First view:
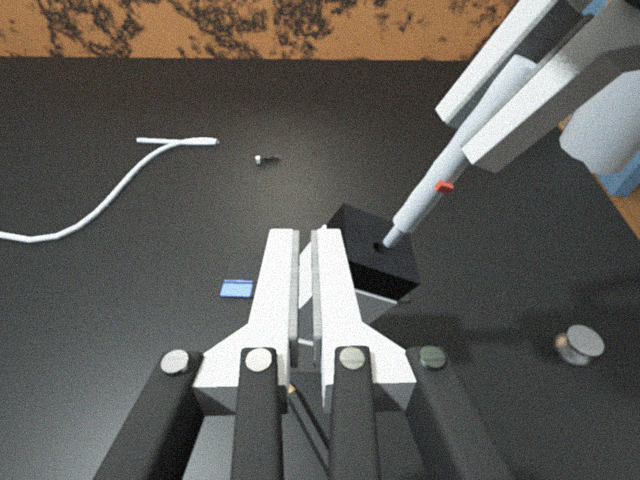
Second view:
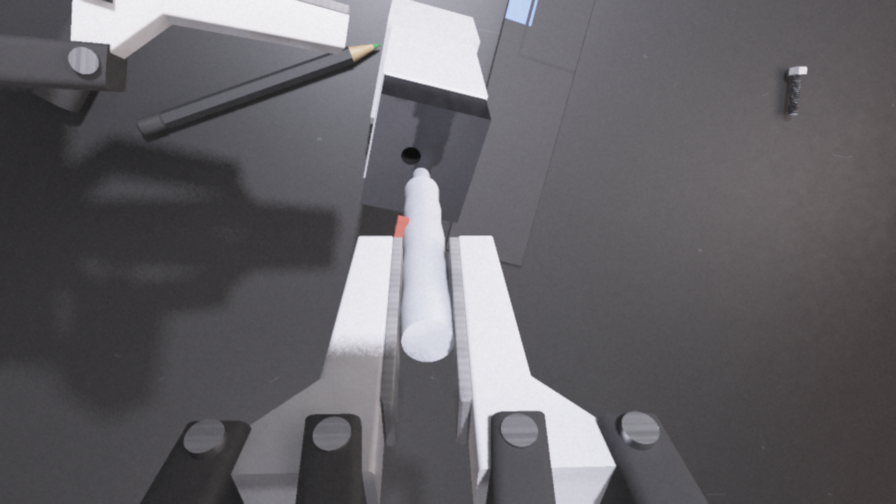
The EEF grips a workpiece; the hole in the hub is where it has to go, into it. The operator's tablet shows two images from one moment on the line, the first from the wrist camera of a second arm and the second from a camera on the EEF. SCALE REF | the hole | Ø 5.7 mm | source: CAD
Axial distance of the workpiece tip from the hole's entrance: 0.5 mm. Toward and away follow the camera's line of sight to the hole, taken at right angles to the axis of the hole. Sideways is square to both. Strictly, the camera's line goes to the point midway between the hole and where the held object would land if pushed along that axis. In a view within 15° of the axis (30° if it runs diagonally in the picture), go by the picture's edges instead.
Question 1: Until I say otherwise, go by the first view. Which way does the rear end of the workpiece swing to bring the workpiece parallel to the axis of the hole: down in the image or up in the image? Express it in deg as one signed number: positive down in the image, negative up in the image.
7

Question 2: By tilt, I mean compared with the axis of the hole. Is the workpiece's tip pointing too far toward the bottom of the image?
Yes

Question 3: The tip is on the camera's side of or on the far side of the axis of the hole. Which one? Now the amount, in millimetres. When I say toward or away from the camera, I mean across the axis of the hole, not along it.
Far side, 6.5 mm

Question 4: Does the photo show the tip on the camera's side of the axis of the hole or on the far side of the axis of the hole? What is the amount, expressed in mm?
Far side, 6.5 mm

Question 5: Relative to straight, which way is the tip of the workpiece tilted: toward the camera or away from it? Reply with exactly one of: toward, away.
away
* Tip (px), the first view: [388, 243]
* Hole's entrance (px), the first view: [378, 248]
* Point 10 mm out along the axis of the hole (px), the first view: [393, 233]
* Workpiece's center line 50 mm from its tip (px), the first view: [462, 148]
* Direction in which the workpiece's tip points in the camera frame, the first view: [-0.32, 0.61, 0.73]
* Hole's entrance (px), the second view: [411, 156]
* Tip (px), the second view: [420, 175]
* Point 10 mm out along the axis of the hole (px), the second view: [410, 173]
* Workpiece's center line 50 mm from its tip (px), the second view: [424, 259]
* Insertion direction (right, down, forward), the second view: [-0.04, -0.61, 0.79]
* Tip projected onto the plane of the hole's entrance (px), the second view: [420, 174]
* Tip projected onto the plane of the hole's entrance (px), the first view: [387, 244]

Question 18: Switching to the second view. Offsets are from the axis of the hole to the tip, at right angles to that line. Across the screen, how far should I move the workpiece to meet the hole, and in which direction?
3.0 mm to the left
